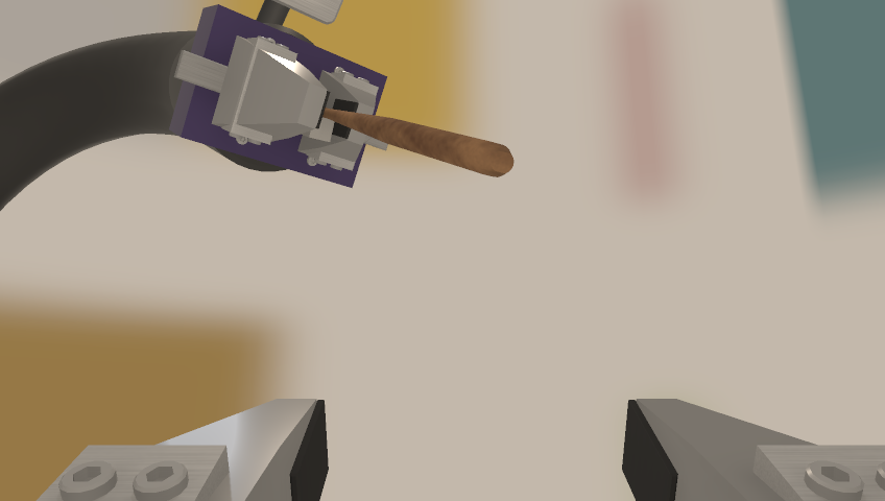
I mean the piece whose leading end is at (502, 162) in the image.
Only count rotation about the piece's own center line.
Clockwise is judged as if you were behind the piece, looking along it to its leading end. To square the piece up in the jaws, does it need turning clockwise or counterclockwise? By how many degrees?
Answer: counterclockwise, 5°
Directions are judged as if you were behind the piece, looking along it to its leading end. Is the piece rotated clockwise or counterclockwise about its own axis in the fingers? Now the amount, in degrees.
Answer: clockwise, 5°
